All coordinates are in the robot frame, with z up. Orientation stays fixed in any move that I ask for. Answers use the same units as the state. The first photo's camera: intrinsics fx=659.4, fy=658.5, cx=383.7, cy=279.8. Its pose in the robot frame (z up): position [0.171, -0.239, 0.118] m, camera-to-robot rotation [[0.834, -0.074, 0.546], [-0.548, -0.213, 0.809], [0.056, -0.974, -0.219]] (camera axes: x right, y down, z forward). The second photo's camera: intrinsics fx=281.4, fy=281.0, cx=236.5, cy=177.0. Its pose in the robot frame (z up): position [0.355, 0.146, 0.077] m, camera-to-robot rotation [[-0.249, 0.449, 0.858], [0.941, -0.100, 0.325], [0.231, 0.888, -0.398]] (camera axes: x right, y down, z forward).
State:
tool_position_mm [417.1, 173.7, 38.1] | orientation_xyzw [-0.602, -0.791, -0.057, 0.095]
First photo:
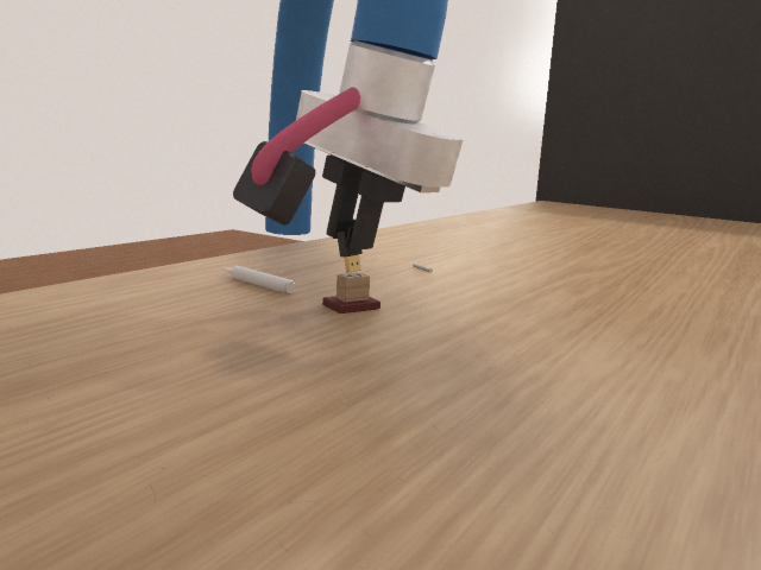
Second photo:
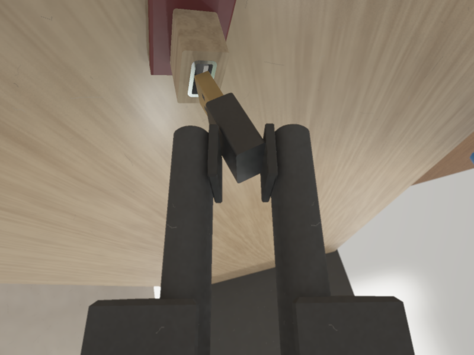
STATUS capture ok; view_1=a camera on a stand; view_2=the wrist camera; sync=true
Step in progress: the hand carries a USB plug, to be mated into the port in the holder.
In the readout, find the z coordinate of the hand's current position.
38.1 mm
